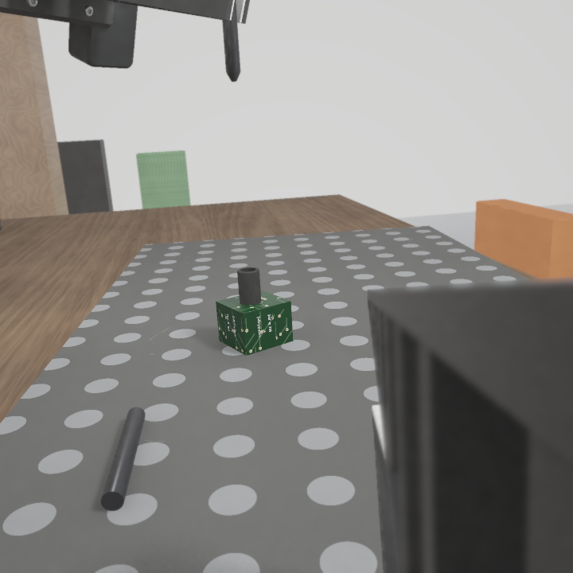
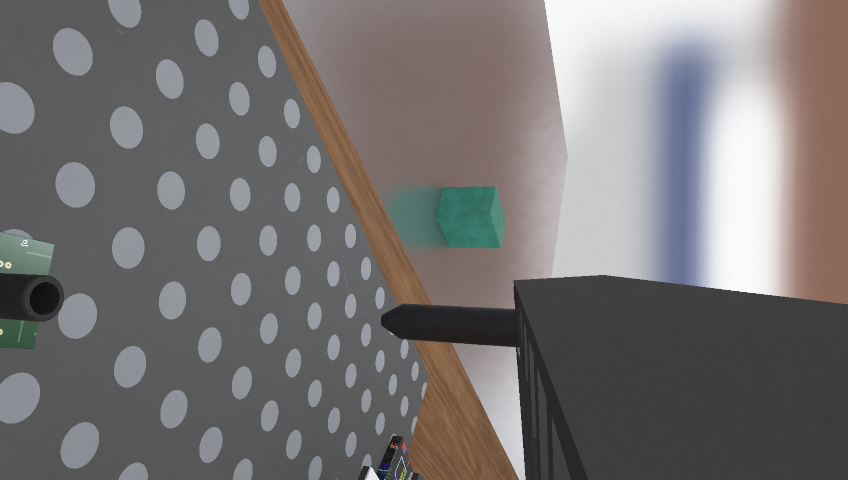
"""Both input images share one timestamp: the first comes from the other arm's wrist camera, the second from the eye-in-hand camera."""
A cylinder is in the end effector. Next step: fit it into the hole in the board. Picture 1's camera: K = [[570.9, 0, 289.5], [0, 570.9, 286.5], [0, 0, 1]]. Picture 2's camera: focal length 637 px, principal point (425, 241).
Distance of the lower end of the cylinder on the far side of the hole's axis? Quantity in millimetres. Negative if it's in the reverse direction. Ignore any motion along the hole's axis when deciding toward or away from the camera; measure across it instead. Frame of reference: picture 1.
0
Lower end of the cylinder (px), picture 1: (234, 81)
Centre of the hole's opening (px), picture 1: (248, 269)
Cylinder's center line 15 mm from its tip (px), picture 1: (231, 44)
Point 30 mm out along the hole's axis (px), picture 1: (243, 206)
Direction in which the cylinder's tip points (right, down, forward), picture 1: [0.05, 0.96, 0.27]
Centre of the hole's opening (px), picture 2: (44, 298)
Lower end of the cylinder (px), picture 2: (383, 320)
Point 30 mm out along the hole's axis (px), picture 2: (148, 304)
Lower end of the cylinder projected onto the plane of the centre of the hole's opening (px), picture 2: (44, 298)
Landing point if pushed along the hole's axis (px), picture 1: (247, 269)
